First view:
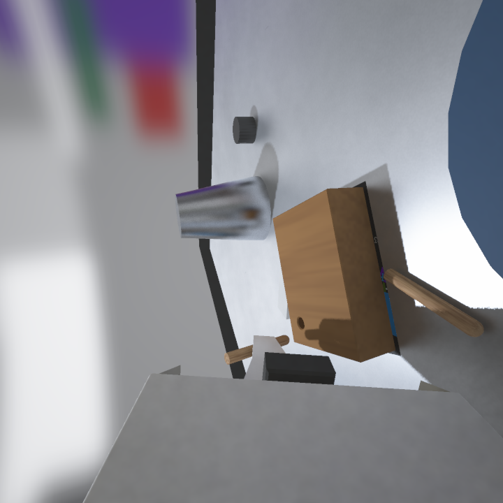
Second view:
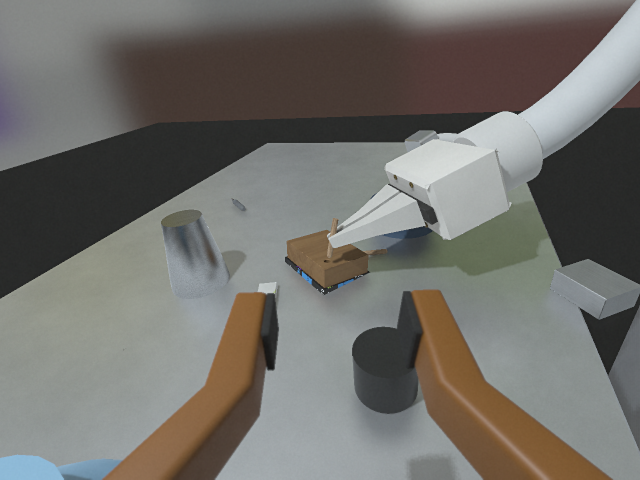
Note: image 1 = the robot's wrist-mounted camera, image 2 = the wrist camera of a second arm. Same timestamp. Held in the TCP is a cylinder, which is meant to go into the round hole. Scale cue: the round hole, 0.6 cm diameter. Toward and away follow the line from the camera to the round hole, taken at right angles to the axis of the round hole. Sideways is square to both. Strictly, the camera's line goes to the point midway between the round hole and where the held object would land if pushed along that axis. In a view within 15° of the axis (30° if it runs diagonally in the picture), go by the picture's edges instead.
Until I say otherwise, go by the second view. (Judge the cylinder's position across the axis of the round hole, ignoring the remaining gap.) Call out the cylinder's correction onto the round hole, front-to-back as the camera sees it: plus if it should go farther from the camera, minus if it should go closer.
+6.9 mm
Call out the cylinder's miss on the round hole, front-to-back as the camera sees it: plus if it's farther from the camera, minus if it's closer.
-6.9 mm
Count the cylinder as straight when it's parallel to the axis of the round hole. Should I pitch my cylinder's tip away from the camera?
Yes.
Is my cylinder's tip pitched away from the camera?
No.
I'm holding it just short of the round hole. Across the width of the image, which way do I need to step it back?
To the left.
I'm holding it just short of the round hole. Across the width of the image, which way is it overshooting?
To the right.
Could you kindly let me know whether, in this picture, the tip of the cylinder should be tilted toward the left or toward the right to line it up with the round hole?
The tip should be tilted toward the right.
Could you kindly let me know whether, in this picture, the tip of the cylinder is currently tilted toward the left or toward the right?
The tip is tilted toward the left.
